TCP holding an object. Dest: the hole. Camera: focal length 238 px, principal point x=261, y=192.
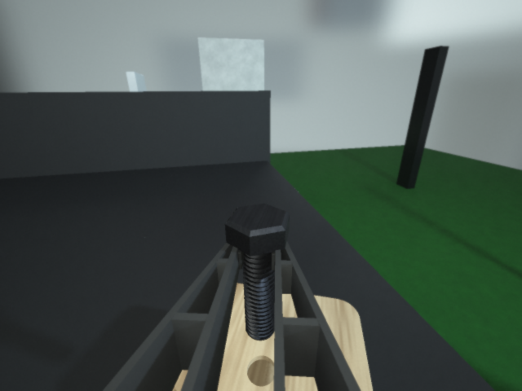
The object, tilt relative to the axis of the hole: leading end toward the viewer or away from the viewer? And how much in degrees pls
0 degrees
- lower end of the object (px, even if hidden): x=260, y=327
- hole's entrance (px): x=261, y=370
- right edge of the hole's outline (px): x=275, y=369
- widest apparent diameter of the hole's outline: 31 px
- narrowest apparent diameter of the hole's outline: 29 px
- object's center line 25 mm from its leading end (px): x=259, y=291
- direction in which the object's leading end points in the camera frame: [0.01, 0.93, 0.37]
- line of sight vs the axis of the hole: 31 degrees
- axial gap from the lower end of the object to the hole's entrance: 34.5 mm
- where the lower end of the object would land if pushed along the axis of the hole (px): x=261, y=369
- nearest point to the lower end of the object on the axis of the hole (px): x=260, y=327
